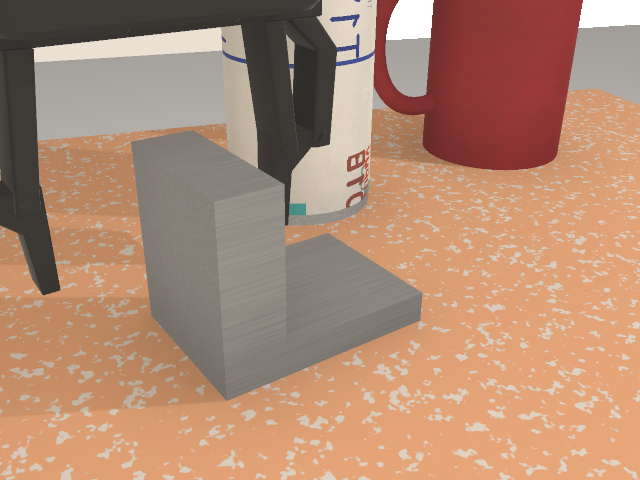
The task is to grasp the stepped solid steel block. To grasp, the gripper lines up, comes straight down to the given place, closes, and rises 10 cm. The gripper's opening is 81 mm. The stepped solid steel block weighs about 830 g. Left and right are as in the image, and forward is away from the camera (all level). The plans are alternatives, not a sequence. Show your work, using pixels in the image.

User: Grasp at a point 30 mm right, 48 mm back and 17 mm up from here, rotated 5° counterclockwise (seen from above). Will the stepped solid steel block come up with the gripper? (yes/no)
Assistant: Open fingertips: [103, 327] and [344, 237]
Their height above the table: 34 mm
Way in: clear.
The fingers overlap it by 29 mm from their tips.
Width at the pads: 21 mm
Once gripped, the pads press on it head-on.
Weight: about 830 g
Center of mass: [243, 271], 22 mm horizontally from the middle of where it's gripped
The pads can hold that.
Answer: yes

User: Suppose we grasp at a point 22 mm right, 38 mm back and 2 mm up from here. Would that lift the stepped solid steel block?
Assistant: Open fingertips: [86, 345] and [324, 265]
Their height above the table: 19 mm
Way in: clear.
The fingers overlap it by 44 mm from their tips.
Width at the pads: 21 mm
Once gripped, the pads press on it head-on.
Weight: about 830 g
Center of mass: [243, 271], 13 mm horizontally from the middle of where it's gripped
The pads can hold that.
Answer: Yes

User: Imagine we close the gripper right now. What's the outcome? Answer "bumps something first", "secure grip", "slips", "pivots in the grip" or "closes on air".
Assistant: Open fingertips: [55, 282] and [267, 222]
Their height above the table: 17 mm
Way in: clear.
Between the pads: nothing. They close 4 mm to the side of it.
Answer: closes on air
